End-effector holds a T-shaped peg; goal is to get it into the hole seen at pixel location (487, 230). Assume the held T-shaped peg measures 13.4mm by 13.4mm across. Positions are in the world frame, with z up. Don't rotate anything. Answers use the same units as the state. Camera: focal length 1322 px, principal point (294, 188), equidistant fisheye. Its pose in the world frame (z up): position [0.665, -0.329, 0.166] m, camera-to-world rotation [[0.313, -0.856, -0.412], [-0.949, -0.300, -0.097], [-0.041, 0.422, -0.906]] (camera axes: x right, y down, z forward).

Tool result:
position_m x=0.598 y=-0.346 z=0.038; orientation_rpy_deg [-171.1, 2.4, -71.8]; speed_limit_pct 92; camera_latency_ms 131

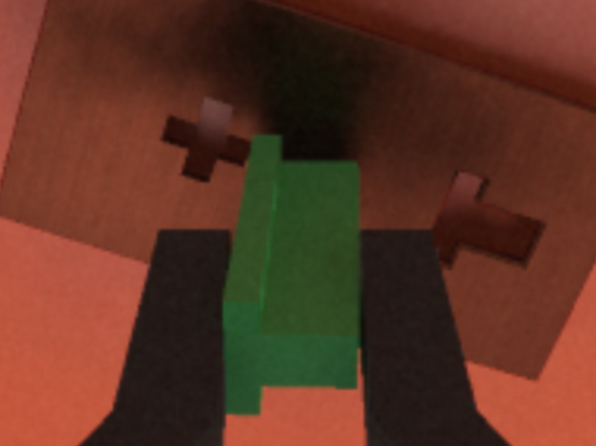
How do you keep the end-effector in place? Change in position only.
x=0.000 y=0.000 z=0.000
